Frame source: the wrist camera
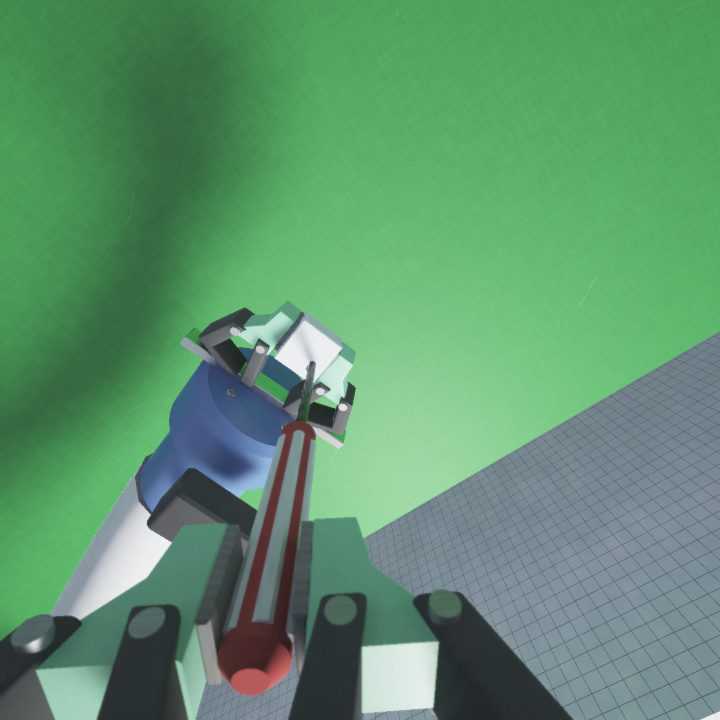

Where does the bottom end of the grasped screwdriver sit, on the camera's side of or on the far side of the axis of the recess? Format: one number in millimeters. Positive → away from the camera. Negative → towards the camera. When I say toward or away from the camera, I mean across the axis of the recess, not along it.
-3

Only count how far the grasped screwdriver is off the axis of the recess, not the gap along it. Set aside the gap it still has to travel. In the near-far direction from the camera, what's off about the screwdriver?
It's too near the camera.

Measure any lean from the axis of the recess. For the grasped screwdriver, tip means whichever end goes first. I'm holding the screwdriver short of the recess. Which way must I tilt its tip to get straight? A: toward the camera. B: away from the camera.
A

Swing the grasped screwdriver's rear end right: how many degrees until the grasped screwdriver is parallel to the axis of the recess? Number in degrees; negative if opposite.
+1

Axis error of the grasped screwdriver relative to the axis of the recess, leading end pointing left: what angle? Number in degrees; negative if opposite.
-1

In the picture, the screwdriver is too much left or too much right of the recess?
Too much right

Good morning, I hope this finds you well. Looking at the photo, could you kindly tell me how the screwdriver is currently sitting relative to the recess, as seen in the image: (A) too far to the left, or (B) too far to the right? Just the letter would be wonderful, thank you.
B

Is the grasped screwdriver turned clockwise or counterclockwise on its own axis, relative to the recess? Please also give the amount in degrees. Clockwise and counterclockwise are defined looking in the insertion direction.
Can't tell exactly from this view: somewhere between 3° counterclockwise and 35° counterclockwise. A closer look or another angle would help.

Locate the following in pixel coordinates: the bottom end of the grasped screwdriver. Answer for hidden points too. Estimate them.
x=312, y=363

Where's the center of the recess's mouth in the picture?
x=309, y=368

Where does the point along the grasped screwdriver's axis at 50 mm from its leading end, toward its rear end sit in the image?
x=304, y=407

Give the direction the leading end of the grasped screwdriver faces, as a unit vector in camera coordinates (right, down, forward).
[-0.05, -0.31, 0.95]

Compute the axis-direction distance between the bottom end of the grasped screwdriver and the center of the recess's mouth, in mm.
0 mm

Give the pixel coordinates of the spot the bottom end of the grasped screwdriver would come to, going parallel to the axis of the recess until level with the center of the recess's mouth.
x=312, y=363
